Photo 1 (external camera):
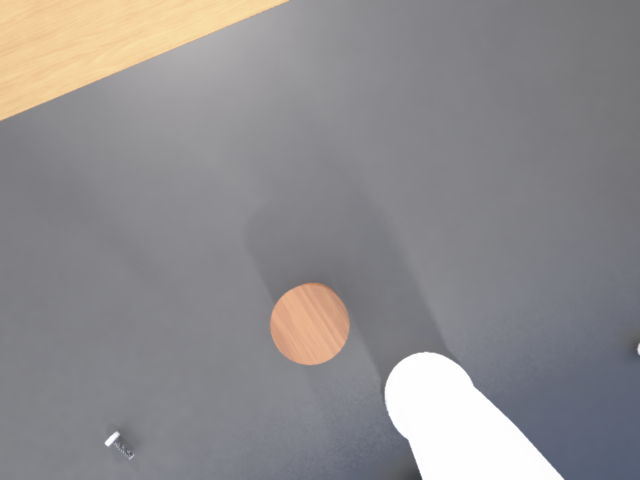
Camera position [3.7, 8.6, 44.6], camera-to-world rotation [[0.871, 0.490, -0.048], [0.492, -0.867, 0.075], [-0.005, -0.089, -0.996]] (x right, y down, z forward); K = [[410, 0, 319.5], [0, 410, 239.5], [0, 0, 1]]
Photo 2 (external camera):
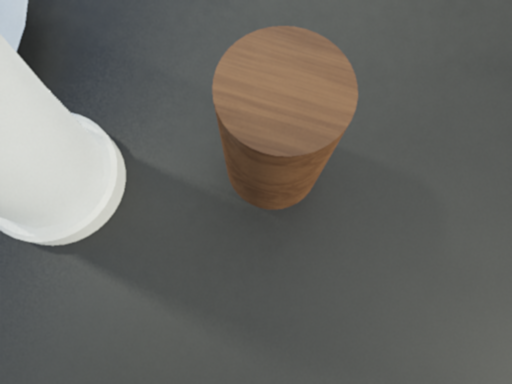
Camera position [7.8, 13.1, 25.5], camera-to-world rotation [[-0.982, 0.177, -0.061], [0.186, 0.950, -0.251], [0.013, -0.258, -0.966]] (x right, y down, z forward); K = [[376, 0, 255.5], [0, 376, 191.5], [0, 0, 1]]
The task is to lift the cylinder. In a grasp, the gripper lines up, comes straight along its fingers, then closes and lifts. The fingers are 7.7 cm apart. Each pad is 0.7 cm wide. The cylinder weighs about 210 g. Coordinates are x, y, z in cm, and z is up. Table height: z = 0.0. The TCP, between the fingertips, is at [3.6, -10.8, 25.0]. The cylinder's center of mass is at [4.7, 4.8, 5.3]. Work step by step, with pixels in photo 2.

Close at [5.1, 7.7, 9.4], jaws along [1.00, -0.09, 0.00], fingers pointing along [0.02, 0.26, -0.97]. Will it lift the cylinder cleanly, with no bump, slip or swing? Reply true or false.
Open fingertips: [204, 166] and [372, 151]
Their height above the table: 9.4 cm
Way in: clear.
The fingers overlap it by 1.3 cm from their tips.
They meet a corner or a slope.
That's too steep for friction to hold.
Answer: false
